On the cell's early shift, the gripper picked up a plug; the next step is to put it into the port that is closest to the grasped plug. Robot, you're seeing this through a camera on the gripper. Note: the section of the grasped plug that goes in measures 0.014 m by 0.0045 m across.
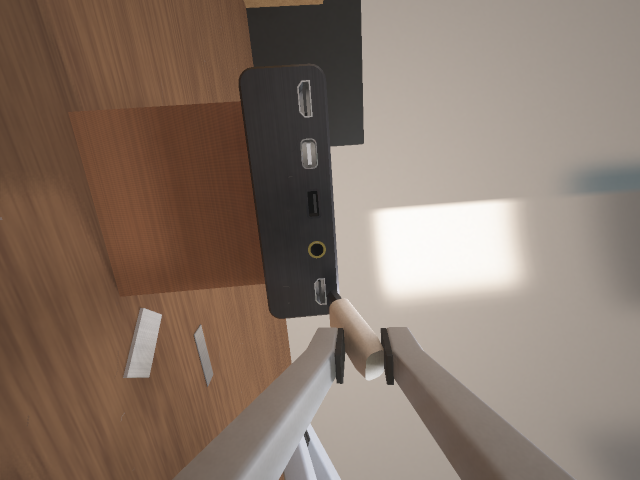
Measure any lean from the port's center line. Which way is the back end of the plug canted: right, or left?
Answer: It's canted right.

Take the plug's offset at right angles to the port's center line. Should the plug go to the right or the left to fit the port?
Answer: It should go to the left.

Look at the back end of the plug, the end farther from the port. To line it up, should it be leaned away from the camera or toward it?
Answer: Toward it

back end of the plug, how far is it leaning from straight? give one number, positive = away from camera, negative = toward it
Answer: +12°
